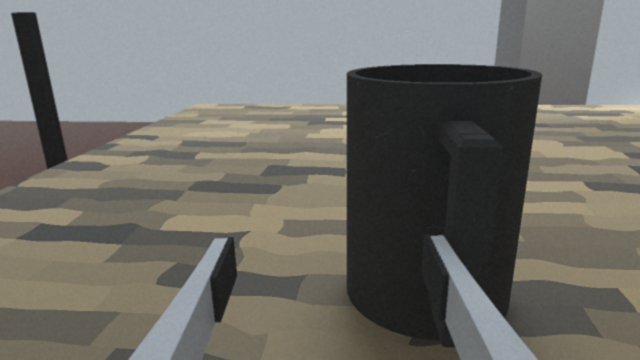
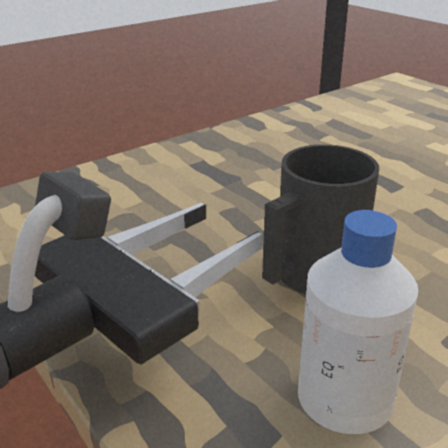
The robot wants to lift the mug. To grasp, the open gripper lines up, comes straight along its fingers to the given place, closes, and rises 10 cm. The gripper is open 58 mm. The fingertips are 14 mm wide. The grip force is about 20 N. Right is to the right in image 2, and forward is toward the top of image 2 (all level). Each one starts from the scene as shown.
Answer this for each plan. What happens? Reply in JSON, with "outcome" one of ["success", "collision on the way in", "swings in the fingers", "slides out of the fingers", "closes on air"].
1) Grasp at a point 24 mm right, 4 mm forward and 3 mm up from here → {"outcome": "collision on the way in"}
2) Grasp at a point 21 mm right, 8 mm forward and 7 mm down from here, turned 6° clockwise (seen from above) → {"outcome": "collision on the way in"}
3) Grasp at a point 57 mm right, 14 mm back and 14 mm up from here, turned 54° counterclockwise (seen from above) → {"outcome": "collision on the way in"}
